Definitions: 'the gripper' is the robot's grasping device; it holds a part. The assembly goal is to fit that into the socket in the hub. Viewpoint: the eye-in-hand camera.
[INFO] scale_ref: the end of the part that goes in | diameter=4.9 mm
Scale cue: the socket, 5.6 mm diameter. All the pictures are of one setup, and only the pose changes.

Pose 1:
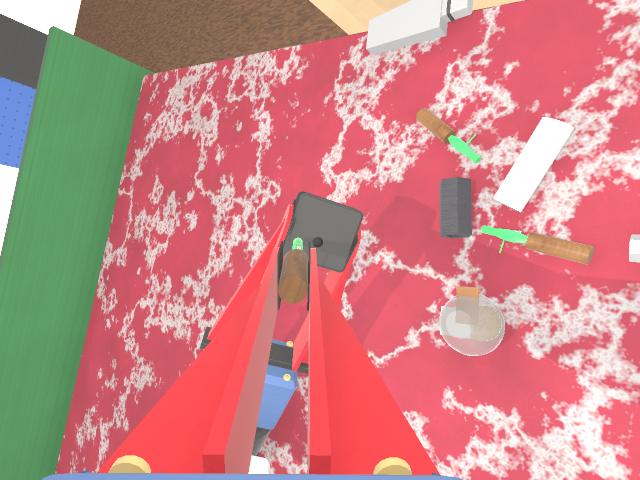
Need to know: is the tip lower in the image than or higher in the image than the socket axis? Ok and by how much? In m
Higher, 0.0011 m
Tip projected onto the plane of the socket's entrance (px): [297, 240]

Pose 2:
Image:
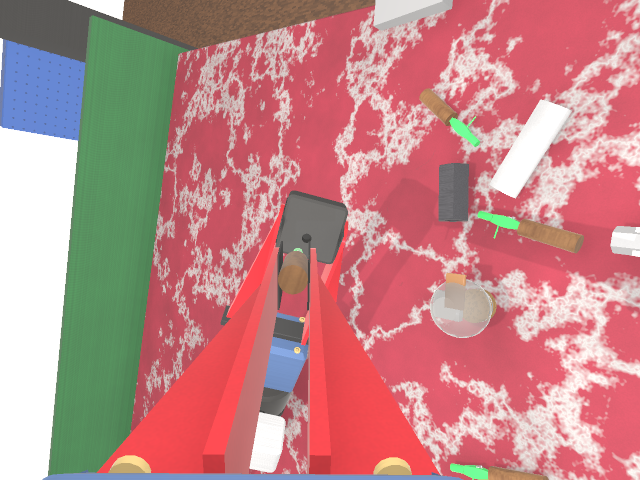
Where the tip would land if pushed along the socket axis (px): [299, 238]

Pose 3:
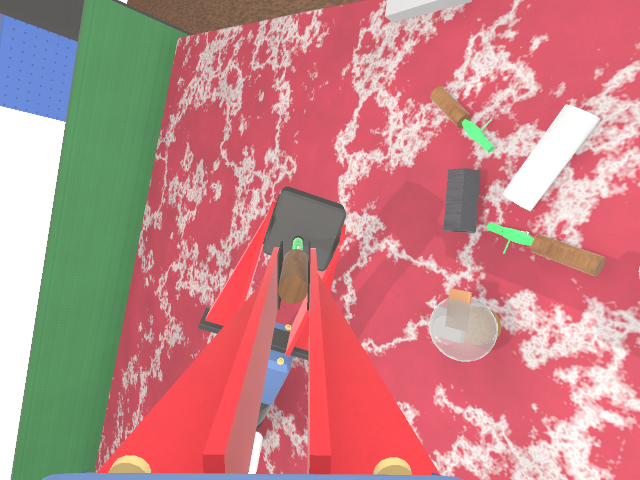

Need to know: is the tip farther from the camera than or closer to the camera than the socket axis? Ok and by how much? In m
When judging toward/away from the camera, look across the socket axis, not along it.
0.0000 m
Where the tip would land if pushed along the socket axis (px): [298, 240]

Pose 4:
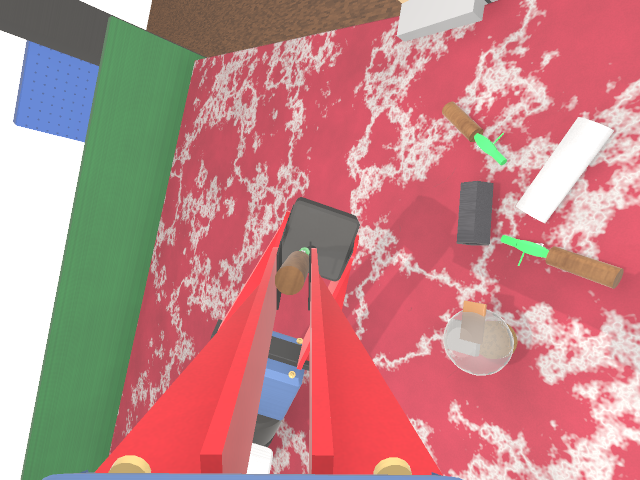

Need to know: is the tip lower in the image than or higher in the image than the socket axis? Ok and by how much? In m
0.0000 m
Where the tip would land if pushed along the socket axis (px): [305, 250]

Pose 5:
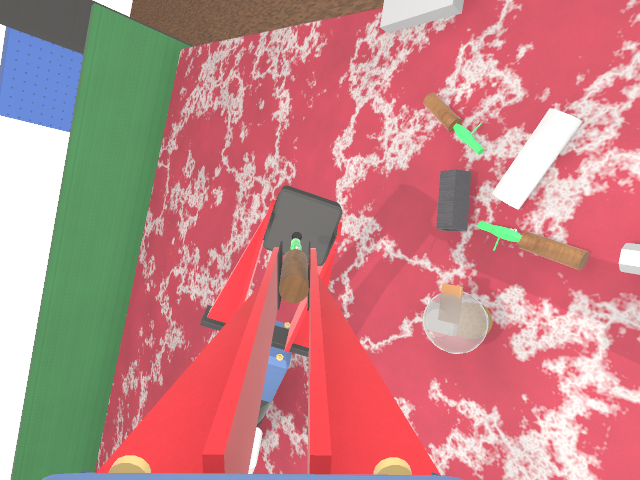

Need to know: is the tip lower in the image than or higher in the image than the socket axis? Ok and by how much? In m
Higher, 0.0001 m
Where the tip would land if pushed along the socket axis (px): [296, 236]

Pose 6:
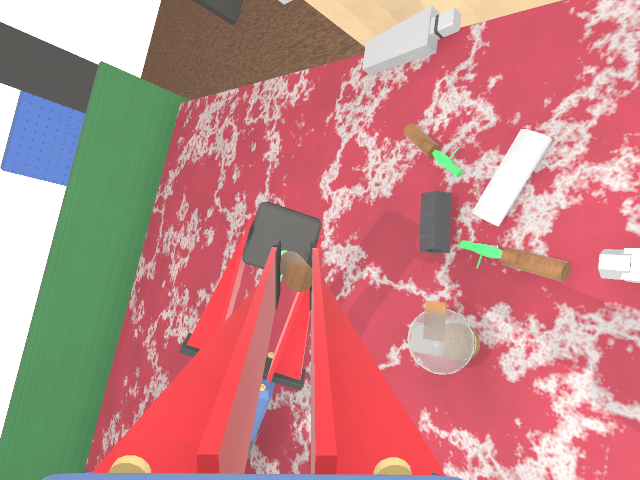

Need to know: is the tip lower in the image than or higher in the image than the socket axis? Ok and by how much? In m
Lower, 0.0009 m
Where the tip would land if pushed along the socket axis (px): [285, 251]
